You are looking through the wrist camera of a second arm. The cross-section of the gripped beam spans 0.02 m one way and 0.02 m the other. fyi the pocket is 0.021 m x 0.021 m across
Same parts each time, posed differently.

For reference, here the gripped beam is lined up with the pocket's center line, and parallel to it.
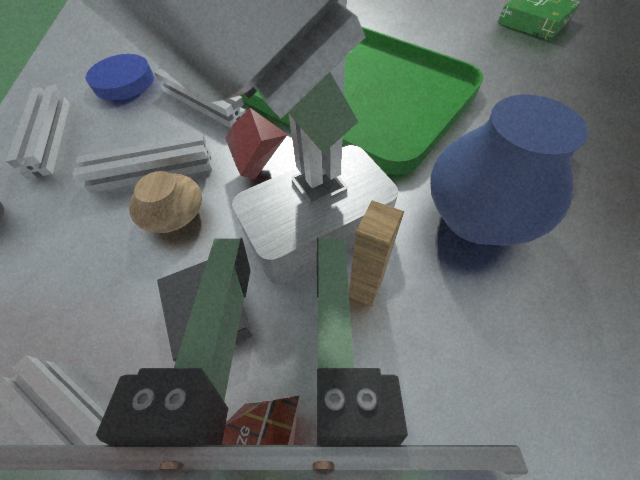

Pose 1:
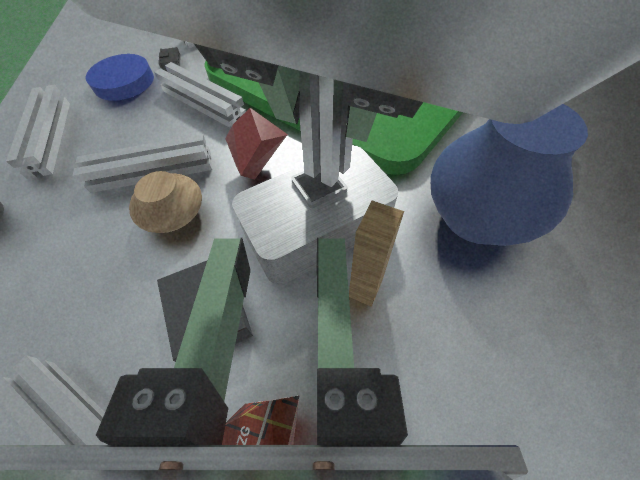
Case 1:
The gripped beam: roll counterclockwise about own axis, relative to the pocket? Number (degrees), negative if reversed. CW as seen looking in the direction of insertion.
24.2

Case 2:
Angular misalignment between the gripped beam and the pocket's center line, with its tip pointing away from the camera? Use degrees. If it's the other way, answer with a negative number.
-1.8

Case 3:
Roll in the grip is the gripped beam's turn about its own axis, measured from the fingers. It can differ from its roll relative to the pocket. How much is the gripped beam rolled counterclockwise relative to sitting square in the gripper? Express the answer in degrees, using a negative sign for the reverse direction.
-22.1

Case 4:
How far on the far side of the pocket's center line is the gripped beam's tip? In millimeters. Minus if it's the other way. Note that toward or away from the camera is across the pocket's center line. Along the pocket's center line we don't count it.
1
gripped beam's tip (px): [327, 170]
